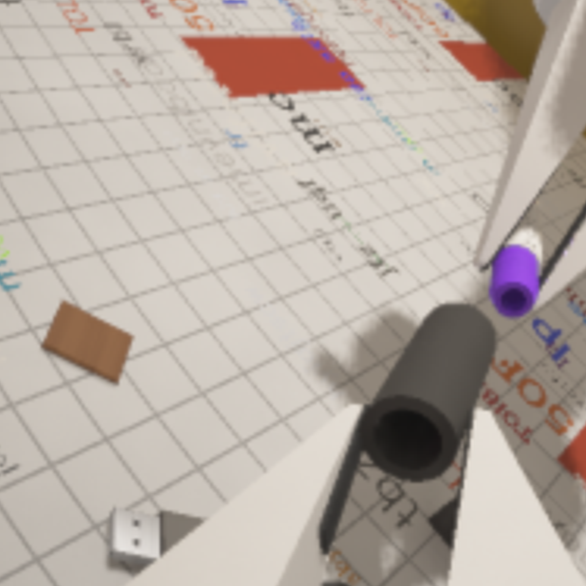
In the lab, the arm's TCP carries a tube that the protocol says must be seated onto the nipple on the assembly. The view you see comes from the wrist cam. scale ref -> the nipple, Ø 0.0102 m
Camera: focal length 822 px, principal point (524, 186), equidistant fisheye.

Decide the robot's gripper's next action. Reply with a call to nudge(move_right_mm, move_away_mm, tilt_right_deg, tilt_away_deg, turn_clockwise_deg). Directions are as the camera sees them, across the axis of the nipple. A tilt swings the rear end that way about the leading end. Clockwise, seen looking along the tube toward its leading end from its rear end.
nudge(9.7, -5.9, 6, -1, 0)
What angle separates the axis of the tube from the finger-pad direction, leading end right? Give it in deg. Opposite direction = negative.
6
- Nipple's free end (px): (513, 300)
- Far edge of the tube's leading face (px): (454, 373)
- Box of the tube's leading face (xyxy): [419, 301, 497, 373]
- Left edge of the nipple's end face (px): (493, 297)
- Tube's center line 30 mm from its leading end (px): (421, 412)
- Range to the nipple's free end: 16.5 cm
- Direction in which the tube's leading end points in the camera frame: [0.12, -0.22, 0.97]
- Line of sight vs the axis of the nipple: 21 deg
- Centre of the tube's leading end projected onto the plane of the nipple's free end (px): (462, 320)
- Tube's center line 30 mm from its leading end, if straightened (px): (442, 411)
